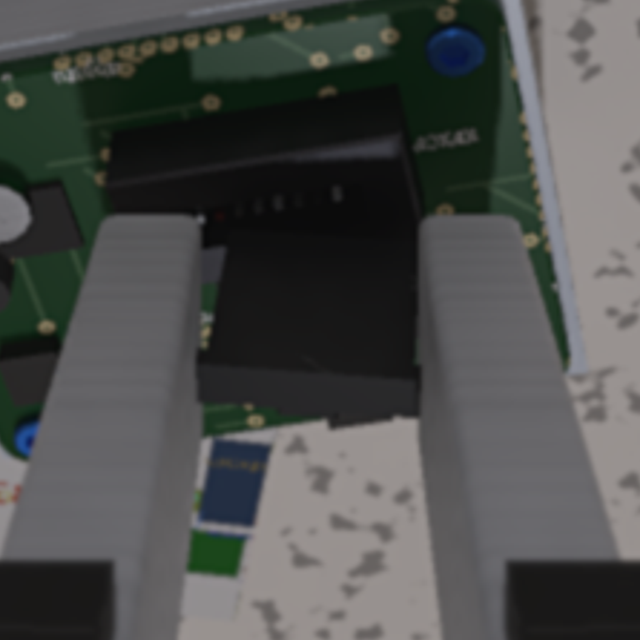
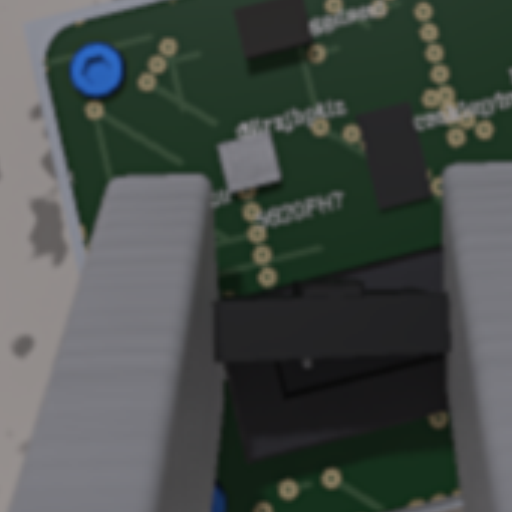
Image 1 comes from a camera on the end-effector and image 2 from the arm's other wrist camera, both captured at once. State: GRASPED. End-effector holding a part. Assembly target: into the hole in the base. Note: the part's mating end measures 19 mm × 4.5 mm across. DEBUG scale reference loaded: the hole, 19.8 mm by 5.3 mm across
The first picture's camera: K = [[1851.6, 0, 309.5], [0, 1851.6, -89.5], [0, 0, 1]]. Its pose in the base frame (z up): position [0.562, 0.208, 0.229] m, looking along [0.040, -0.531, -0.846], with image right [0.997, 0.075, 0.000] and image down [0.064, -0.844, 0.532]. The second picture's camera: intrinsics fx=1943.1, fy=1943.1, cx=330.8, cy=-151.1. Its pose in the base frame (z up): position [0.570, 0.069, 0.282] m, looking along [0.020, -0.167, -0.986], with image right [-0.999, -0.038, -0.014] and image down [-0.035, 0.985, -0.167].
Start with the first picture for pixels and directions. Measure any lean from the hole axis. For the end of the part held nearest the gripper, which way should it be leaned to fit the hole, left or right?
right
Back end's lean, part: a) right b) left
b
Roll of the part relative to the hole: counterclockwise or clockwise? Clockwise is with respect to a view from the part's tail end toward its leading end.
clockwise
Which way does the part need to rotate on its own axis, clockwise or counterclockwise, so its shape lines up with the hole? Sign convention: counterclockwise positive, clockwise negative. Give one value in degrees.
12
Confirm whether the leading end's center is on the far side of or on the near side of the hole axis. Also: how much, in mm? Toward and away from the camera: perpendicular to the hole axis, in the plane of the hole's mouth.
3 mm to the far side
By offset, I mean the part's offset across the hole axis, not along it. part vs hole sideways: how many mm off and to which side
6 mm, right
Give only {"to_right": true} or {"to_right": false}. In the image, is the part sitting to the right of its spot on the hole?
{"to_right": true}
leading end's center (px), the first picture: (325, 250)
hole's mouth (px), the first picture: (268, 218)
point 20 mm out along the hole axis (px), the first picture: (264, 369)
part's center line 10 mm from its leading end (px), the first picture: (316, 324)
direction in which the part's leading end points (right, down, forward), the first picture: [0.10, -0.54, 0.83]
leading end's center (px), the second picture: (317, 316)
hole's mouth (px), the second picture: (377, 346)
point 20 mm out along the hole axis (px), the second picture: (380, 366)
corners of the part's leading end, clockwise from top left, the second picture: (216, 296), (414, 287), (417, 335), (217, 344)
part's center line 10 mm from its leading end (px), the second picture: (325, 321)
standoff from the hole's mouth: 1 mm
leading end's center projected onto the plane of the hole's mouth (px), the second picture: (317, 315)
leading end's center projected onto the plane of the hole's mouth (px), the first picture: (325, 242)
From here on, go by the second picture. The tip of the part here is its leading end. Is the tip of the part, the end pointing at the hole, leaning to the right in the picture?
No
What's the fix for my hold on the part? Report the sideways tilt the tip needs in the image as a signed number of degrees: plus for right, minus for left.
6°
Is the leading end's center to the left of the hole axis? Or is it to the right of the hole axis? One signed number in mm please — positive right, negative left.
-6
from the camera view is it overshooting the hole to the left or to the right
to the left
